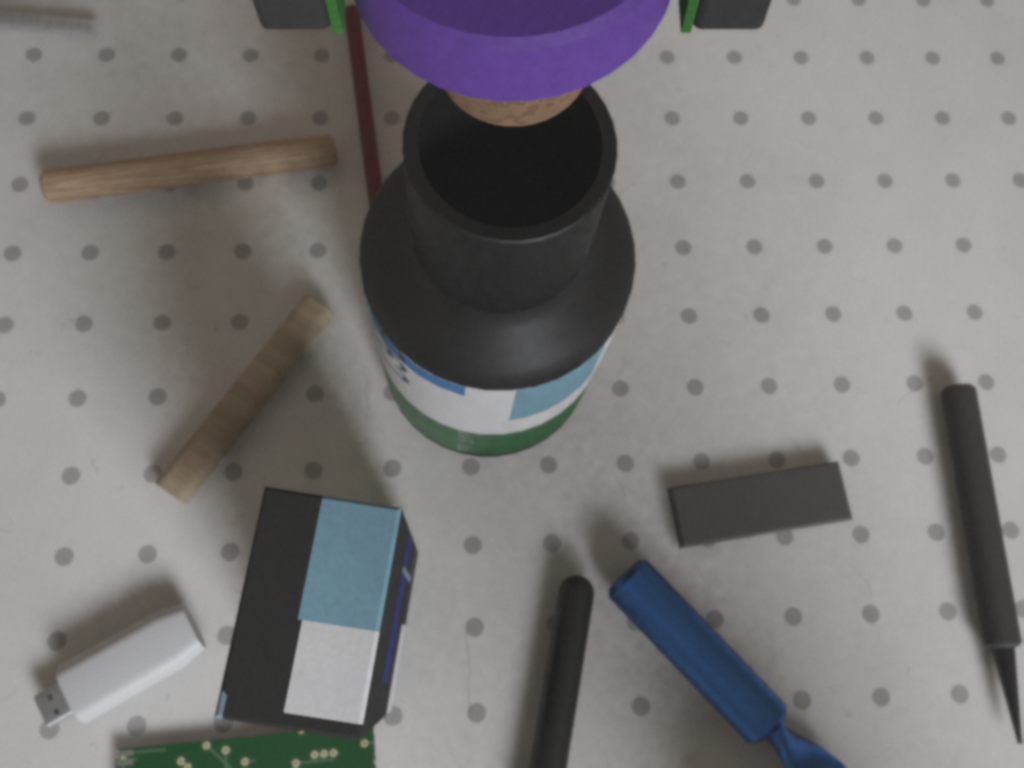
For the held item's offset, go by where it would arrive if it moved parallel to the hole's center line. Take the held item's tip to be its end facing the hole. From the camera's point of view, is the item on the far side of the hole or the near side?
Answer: The far side

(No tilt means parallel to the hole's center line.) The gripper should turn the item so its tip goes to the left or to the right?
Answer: So the tip goes to the left.

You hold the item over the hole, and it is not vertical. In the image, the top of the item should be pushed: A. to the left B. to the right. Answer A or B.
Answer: B

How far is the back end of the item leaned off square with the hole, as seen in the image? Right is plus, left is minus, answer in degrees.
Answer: -4°

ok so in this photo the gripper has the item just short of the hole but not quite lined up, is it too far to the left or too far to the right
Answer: too far to the left
